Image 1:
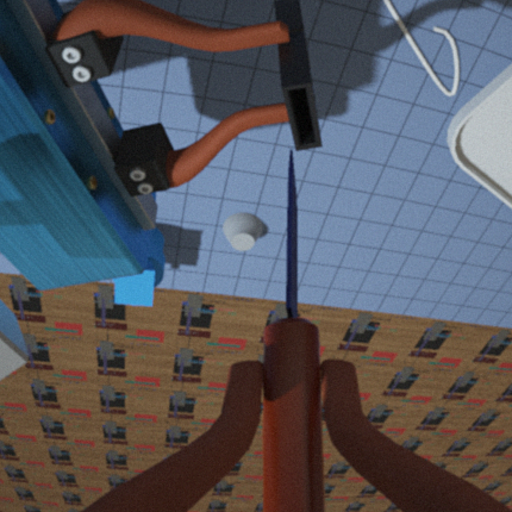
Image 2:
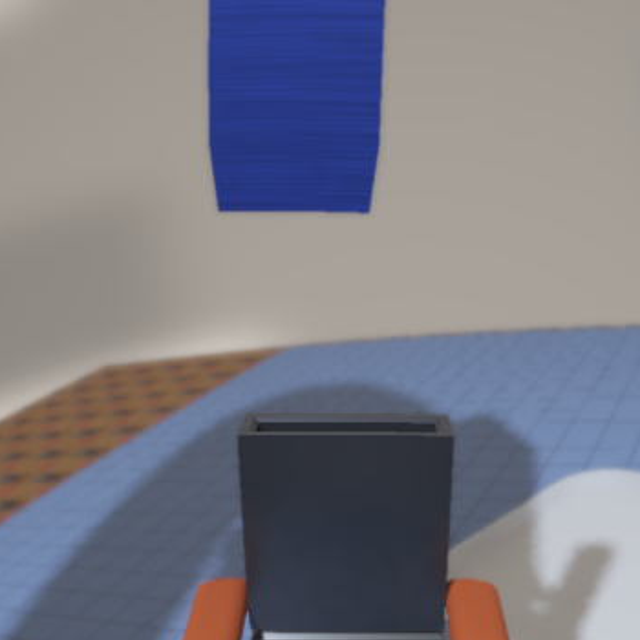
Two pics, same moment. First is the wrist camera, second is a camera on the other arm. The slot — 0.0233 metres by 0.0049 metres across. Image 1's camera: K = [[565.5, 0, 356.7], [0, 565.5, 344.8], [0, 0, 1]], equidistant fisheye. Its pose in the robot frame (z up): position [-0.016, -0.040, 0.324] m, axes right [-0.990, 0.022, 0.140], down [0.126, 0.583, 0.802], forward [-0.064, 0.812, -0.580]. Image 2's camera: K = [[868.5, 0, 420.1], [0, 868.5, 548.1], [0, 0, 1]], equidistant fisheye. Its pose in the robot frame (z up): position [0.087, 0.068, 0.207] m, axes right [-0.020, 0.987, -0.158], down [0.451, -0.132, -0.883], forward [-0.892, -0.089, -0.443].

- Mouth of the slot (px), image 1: (303, 118)
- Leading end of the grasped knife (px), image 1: (293, 172)
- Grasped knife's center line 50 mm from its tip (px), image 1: (292, 344)
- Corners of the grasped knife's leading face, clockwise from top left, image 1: (290, 150), (292, 149), (296, 193), (294, 193)
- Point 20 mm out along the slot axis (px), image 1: (309, 165)
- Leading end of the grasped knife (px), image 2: (292, 211)
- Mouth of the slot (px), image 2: (346, 423)
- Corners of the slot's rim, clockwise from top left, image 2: (258, 418), (435, 418), (438, 430), (253, 430)
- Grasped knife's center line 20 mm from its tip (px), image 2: (294, 41)
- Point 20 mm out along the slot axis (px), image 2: (347, 269)
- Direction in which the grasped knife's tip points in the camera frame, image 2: [-0.04, 0.85, 0.53]
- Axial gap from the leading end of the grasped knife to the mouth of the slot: 27.6 mm
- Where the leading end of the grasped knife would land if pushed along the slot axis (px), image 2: (295, 433)
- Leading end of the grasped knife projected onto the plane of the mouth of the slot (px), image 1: (286, 106)
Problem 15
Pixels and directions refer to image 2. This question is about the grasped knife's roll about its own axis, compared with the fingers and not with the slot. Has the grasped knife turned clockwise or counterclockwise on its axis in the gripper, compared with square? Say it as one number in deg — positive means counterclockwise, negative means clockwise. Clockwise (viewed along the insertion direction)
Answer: 3
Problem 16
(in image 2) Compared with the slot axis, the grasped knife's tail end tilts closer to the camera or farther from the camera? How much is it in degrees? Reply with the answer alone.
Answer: Closer, 5 degrees
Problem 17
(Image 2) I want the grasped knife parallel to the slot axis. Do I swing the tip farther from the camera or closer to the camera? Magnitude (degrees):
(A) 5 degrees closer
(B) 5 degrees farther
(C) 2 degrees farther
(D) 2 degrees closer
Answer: A
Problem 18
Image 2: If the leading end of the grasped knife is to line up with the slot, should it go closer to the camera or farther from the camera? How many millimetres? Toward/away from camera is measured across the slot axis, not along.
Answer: Farther, 3.6 mm
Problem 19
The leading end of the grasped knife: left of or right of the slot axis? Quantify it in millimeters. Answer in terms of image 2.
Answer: Left, 6.5 mm
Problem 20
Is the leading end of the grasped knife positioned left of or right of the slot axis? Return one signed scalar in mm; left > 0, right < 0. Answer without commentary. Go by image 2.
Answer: 6.5
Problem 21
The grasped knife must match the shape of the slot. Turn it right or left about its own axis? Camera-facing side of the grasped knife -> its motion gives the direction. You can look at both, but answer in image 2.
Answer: Right
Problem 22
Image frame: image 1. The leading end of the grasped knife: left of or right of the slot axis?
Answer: Left
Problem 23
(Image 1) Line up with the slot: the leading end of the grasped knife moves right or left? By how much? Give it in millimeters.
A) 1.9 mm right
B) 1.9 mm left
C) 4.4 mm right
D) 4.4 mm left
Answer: C
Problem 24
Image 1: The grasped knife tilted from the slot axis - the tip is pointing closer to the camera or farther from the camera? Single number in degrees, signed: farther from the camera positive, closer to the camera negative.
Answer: -1
